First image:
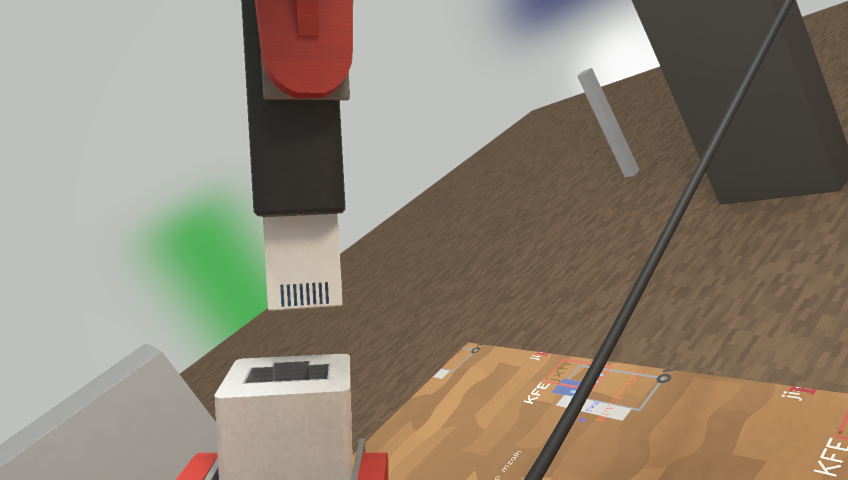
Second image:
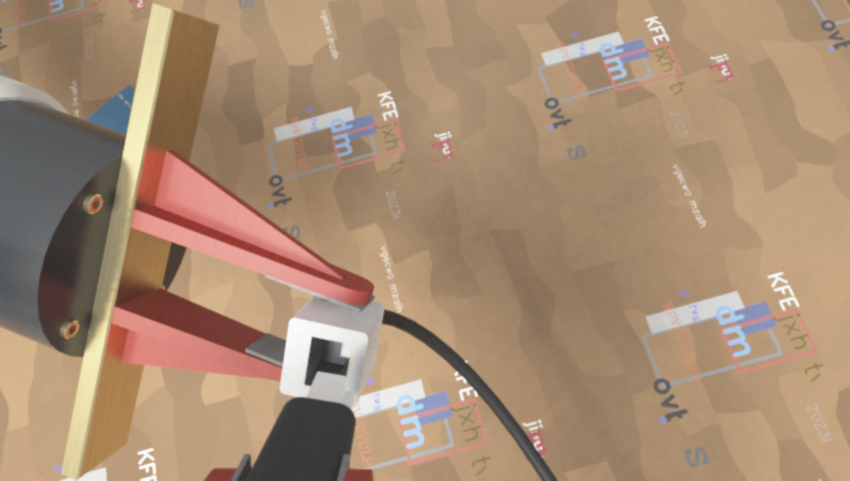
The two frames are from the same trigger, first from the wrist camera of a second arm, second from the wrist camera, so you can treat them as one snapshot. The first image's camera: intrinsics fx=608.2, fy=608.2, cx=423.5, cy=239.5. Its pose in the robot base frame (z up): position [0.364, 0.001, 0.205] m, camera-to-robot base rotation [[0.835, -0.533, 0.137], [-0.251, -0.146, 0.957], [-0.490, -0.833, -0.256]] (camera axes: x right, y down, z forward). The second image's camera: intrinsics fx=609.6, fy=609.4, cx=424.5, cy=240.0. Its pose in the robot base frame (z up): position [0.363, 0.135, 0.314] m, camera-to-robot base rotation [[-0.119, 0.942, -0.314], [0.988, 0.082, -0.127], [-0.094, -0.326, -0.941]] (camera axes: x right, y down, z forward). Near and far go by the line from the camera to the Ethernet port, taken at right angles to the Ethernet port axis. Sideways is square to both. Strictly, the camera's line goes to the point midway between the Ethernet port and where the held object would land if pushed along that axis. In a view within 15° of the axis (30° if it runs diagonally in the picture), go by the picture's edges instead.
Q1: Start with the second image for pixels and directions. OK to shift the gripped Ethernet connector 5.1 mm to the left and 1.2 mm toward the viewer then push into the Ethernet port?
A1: Not yet. Tilt the gripped Ethernet connector's back end 4° to the left and 3° away from the viewer, pivoting on its tip. Then make that move, and push it straight in.
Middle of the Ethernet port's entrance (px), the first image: (288, 373)
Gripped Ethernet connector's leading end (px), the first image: (306, 305)
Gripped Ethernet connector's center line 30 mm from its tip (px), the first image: (296, 122)
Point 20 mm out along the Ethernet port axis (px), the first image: (283, 247)
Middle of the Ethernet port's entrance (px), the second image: (323, 364)
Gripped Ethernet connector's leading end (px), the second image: (329, 398)
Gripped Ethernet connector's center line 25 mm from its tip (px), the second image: (306, 460)
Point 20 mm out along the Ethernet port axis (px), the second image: (297, 403)
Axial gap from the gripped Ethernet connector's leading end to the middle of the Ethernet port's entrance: 9.8 mm
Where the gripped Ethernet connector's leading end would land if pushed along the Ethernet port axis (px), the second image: (339, 379)
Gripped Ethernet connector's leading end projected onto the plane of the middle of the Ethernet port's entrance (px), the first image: (308, 363)
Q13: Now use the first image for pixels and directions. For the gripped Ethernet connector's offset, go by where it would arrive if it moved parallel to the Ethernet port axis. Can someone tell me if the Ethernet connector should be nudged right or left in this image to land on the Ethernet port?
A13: It should be nudged left.
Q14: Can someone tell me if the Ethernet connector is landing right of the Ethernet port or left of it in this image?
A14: It's landing right of it.
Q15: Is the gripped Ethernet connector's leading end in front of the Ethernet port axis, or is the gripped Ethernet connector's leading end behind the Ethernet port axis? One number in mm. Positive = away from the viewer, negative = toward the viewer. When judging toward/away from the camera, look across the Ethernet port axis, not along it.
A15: 4.1
